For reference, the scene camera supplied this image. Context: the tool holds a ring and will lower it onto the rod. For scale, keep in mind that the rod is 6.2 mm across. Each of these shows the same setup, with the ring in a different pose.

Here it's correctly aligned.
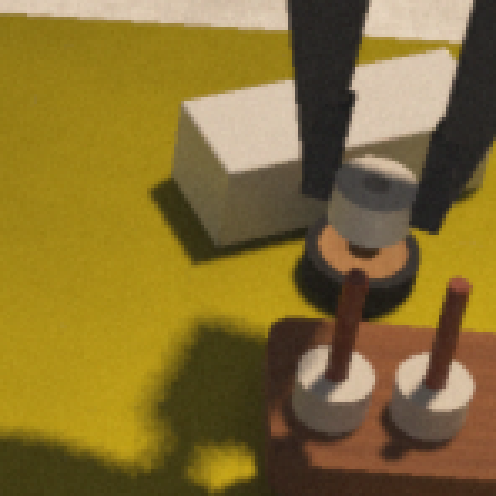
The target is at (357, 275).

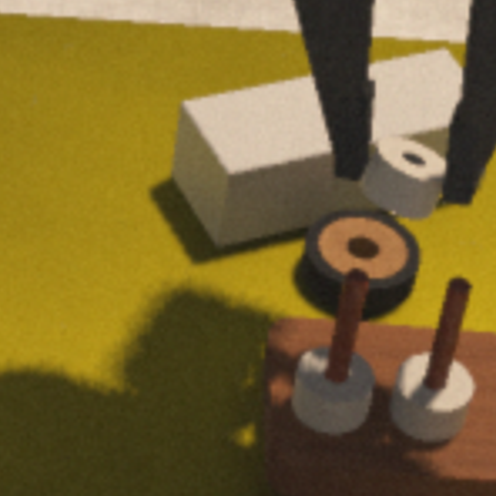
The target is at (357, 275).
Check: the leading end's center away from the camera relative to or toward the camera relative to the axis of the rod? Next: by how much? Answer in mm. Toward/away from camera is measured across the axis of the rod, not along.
away, 29 mm
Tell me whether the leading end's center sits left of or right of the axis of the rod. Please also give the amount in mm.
right, 5 mm
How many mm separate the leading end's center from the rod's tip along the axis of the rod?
4 mm

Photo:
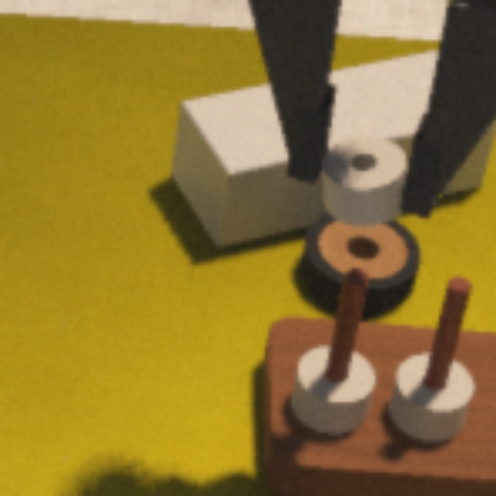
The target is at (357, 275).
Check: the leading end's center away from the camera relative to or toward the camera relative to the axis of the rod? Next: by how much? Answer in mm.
away, 3 mm
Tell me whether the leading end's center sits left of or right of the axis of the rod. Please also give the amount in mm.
left, 2 mm
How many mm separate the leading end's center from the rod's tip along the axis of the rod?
23 mm

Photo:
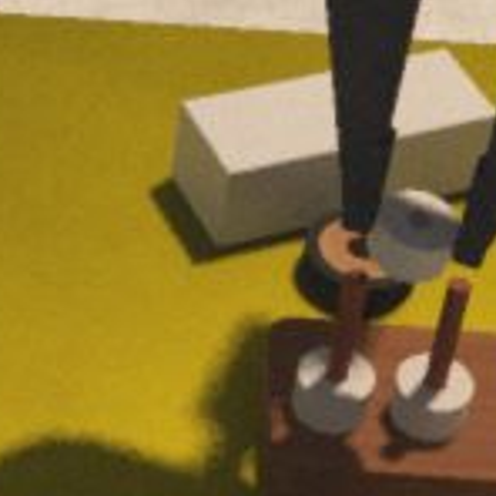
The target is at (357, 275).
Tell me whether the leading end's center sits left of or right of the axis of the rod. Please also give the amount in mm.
right, 11 mm
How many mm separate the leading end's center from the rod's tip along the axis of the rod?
10 mm

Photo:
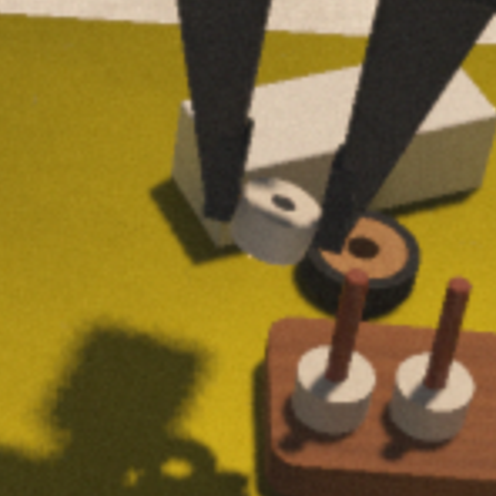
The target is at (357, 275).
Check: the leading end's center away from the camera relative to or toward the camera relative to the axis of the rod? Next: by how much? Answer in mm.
away, 3 mm
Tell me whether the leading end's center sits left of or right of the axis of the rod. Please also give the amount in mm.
left, 24 mm
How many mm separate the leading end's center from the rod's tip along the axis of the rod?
3 mm

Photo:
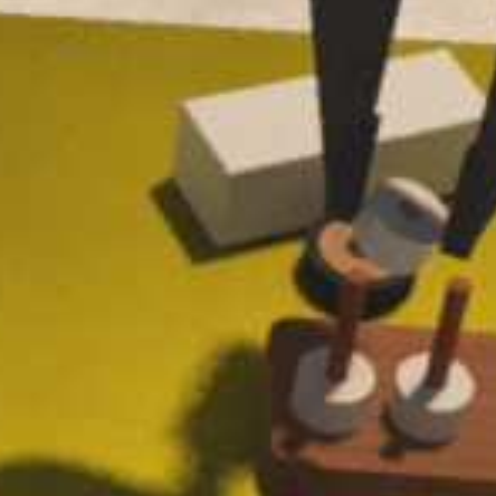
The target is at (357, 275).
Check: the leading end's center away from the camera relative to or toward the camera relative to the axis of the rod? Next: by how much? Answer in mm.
toward, 6 mm
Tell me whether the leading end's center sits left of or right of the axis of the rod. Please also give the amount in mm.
right, 6 mm
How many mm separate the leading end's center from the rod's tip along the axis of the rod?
18 mm

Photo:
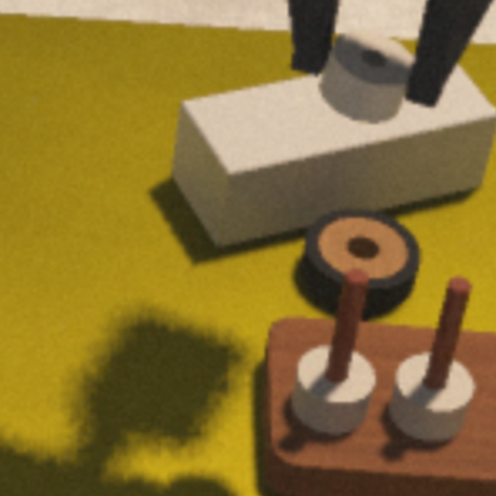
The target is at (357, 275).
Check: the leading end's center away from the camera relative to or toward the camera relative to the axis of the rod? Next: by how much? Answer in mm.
away, 9 mm
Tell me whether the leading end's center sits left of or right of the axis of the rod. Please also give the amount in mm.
left, 9 mm
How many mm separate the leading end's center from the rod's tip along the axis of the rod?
50 mm

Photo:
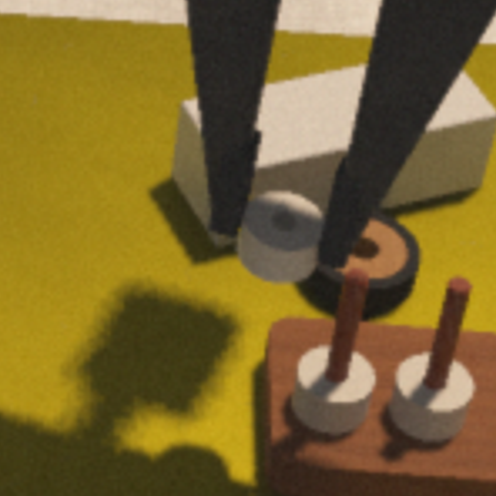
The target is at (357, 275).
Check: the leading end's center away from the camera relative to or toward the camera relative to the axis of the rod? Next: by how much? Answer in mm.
away, 1 mm
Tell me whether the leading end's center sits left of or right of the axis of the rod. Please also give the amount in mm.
left, 21 mm
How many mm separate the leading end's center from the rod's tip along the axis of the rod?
1 mm
